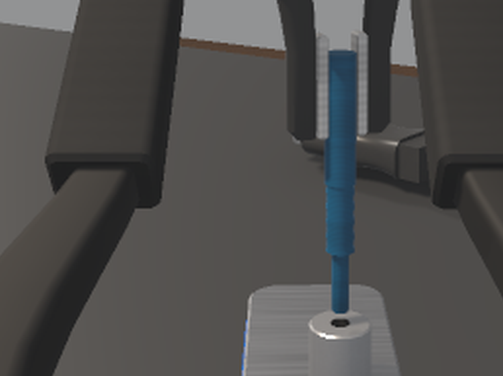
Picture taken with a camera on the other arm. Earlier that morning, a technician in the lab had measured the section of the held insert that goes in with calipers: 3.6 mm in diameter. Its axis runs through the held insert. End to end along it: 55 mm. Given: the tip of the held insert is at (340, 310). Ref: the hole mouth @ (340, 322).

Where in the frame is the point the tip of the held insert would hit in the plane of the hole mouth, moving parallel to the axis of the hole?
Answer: (340, 322)
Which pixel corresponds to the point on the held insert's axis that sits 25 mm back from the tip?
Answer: (340, 195)
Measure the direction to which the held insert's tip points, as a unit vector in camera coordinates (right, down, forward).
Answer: [0.00, 0.99, 0.10]
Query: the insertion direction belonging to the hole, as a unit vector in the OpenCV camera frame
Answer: [0.00, 0.99, 0.10]
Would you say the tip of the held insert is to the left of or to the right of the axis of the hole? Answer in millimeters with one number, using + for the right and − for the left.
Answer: 0.0
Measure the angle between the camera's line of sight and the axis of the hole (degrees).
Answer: 64.6
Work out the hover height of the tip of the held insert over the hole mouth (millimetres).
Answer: 2.7
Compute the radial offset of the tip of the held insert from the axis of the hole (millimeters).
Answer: 0.0
